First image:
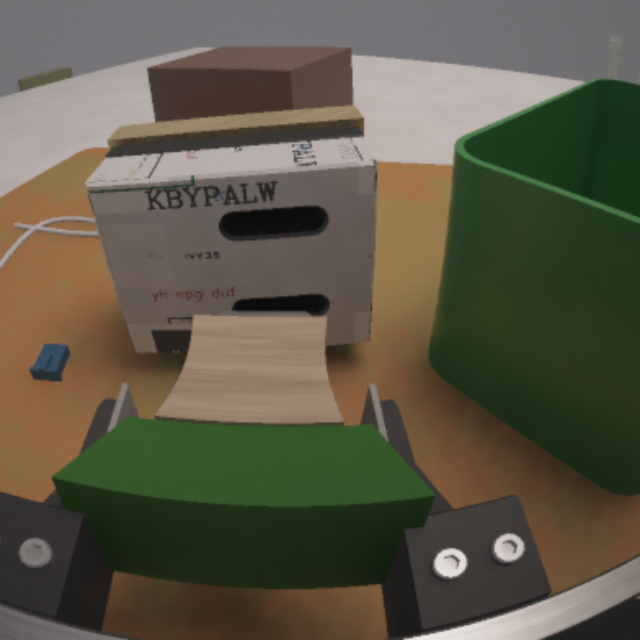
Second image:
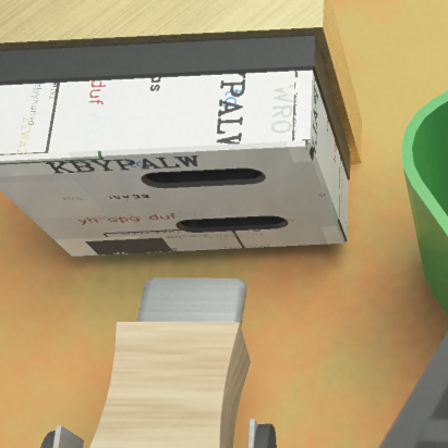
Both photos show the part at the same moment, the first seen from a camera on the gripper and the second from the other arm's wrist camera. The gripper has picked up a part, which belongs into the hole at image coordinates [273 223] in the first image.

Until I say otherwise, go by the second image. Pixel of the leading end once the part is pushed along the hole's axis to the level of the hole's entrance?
(203, 203)
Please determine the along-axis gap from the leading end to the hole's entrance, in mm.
21.5 mm
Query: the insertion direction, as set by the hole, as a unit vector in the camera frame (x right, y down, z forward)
[-0.04, -0.89, 0.46]
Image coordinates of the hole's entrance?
(203, 178)
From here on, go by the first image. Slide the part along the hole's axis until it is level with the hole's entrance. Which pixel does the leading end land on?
(263, 270)
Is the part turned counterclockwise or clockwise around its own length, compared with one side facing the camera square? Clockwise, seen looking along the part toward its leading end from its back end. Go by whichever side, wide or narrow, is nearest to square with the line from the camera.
Counterclockwise
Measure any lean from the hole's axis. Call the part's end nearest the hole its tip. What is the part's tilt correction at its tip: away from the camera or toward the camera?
The tip needs 12° toward the camera.
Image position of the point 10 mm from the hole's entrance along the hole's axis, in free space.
(274, 243)
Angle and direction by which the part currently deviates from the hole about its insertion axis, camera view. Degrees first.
4° clockwise
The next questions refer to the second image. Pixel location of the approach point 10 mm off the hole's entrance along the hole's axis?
(200, 215)
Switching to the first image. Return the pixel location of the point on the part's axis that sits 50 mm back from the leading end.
(249, 466)
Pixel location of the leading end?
(263, 319)
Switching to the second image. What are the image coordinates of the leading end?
(196, 282)
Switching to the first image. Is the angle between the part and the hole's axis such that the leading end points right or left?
Right
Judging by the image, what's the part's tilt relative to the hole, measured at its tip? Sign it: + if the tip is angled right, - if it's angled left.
2°
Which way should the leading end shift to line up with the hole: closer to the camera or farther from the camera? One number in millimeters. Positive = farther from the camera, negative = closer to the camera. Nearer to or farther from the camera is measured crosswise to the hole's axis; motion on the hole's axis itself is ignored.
-15.8
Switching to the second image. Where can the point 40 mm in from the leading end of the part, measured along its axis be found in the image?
(168, 436)
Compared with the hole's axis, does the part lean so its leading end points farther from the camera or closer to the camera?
Farther
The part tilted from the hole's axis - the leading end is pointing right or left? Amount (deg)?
Right, 5 deg
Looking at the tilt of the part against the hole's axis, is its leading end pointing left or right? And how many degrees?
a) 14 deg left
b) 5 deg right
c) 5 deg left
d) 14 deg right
b
